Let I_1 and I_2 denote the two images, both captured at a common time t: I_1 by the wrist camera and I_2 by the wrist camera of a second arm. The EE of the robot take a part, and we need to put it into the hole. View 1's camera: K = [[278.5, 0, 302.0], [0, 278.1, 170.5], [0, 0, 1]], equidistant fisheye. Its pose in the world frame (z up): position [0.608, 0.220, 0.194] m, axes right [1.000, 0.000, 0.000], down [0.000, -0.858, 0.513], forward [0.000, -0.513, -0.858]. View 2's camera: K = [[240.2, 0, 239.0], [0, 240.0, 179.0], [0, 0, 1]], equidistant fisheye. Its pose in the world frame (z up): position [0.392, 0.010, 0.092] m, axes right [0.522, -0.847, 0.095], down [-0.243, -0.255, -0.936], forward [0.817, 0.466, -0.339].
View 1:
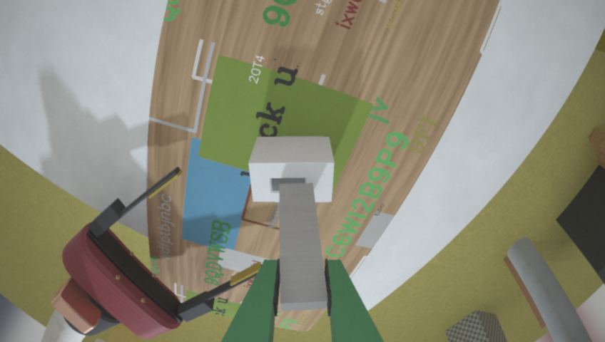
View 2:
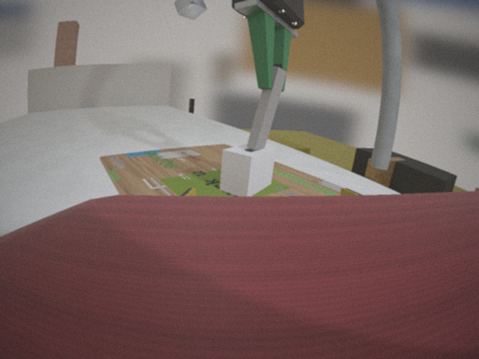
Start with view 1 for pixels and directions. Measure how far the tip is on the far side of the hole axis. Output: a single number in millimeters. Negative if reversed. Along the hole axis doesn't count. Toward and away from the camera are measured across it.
1.2

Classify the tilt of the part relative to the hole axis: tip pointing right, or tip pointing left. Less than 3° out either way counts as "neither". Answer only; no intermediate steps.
Left

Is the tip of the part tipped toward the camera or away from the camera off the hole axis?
Toward

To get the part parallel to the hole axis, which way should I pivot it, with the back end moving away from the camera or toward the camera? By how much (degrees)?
Toward, 8.5°
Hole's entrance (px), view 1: (288, 185)
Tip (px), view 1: (296, 188)
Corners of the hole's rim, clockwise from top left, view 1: (271, 179), (305, 179), (305, 191), (272, 191)
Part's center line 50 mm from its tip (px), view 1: (300, 252)
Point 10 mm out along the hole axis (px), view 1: (287, 194)
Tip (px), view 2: (255, 147)
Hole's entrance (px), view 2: (251, 149)
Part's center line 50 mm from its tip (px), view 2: (269, 99)
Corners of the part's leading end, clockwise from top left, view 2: (246, 146), (256, 145), (264, 148), (254, 150)
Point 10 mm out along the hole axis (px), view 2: (252, 139)
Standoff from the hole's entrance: 1.5 mm
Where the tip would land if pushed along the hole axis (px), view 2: (255, 149)
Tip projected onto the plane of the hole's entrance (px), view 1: (296, 187)

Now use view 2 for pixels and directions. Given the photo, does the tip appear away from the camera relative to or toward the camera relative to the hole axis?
Away
